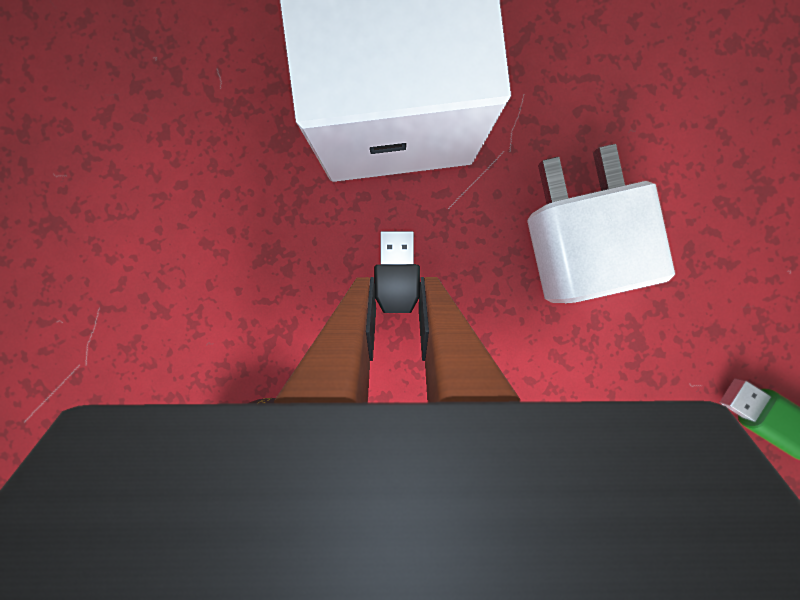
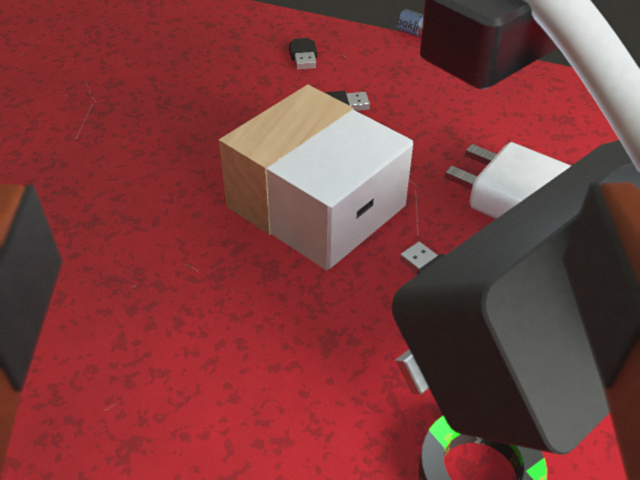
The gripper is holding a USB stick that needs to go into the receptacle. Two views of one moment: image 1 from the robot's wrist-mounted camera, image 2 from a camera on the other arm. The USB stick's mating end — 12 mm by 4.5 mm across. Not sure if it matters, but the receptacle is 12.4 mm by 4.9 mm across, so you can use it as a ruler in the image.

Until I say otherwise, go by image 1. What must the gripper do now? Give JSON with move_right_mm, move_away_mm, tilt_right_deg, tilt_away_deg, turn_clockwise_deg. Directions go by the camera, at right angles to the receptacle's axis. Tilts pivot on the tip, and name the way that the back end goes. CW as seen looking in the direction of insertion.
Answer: {"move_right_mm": 0.6, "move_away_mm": -9.0, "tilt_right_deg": 7, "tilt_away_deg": 0, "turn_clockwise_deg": 0}
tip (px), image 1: (397, 232)
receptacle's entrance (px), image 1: (388, 148)
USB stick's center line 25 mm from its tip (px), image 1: (397, 300)
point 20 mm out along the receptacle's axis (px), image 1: (395, 207)
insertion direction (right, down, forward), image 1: [-0.13, -0.99, -0.01]
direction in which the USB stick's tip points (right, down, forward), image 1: [0.00, -1.00, -0.02]
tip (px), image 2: (409, 250)
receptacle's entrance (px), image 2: (365, 208)
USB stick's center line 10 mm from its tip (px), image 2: (425, 263)
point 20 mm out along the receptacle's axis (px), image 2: (400, 229)
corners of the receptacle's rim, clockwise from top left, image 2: (356, 211), (373, 197), (373, 205), (356, 219)
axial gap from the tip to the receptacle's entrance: 26.4 mm
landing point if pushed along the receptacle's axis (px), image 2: (363, 223)
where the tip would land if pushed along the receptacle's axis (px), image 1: (387, 161)
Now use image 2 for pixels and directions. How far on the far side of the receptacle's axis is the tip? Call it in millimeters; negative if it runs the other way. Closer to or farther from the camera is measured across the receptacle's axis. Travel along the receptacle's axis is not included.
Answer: +6.7
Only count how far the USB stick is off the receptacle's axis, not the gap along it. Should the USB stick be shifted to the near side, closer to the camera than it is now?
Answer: Yes
